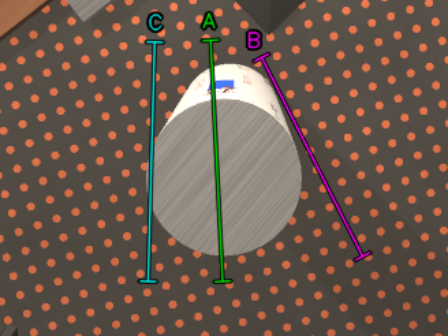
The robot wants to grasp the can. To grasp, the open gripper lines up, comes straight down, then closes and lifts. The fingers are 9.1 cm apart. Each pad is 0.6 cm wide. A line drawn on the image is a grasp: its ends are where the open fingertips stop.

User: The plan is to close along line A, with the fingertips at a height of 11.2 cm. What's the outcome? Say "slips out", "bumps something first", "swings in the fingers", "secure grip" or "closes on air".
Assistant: secure grip
